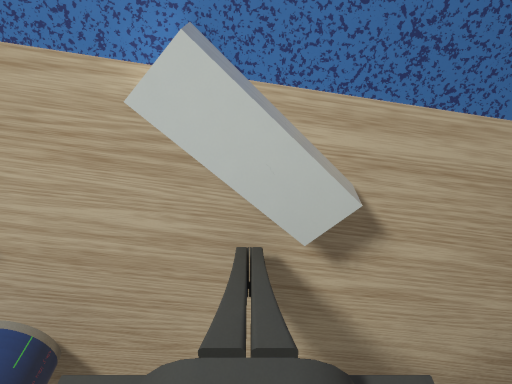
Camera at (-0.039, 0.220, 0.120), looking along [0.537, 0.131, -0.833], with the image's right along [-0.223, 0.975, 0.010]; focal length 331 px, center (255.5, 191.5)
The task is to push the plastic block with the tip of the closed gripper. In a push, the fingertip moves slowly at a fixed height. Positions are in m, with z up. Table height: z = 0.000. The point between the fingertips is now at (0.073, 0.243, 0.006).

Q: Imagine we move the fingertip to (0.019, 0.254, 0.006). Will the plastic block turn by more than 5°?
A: Yes.

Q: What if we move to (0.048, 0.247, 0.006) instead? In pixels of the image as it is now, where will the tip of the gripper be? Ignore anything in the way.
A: (269, 220)

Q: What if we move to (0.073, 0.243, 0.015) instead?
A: (249, 275)

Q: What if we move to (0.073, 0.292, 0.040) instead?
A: (363, 337)

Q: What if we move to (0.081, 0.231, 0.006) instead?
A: (221, 266)

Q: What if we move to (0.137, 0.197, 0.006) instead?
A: (145, 326)
